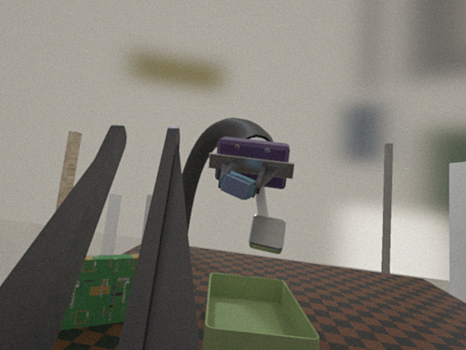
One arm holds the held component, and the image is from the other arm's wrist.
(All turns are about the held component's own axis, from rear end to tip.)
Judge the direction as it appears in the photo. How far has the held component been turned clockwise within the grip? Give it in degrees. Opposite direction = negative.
15
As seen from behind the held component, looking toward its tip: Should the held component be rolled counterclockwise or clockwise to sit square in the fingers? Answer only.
clockwise
